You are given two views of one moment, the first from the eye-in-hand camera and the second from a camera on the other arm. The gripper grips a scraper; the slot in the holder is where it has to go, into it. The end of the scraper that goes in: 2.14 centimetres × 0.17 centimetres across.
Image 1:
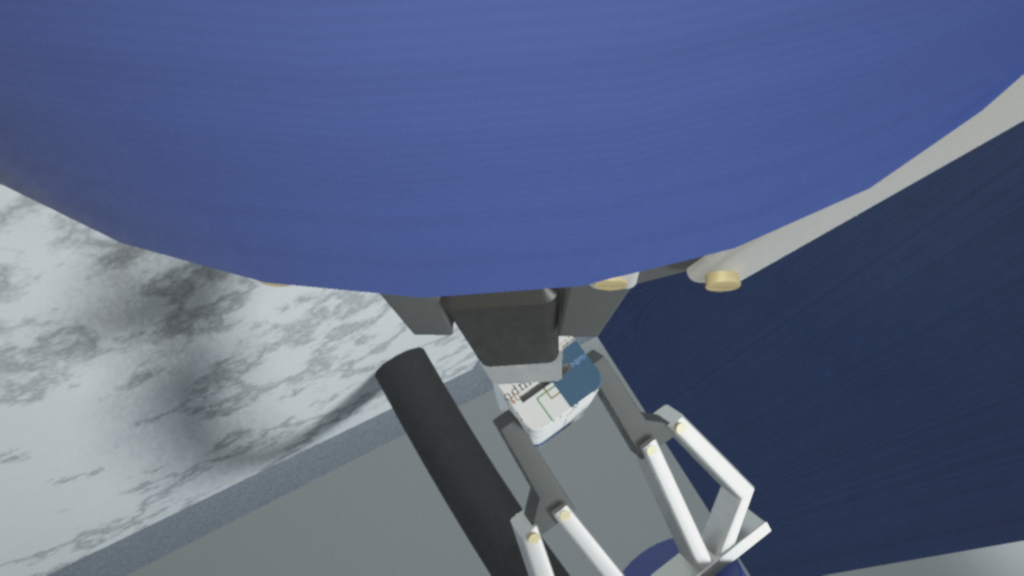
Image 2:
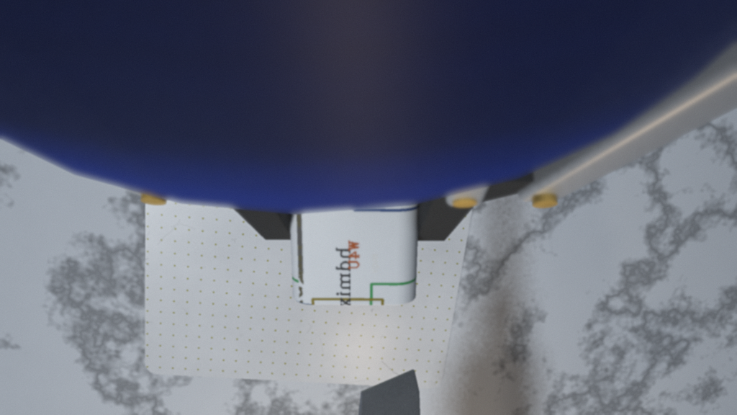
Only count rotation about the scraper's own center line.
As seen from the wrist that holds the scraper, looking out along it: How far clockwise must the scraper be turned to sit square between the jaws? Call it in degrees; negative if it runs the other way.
4
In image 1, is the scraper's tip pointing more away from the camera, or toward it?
Away
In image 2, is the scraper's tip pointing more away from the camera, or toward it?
Toward
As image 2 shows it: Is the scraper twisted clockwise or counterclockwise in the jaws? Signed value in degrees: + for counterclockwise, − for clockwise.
-4
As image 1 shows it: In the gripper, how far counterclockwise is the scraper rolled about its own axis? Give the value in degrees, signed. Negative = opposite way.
4
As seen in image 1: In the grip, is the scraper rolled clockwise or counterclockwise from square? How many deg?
4° counterclockwise
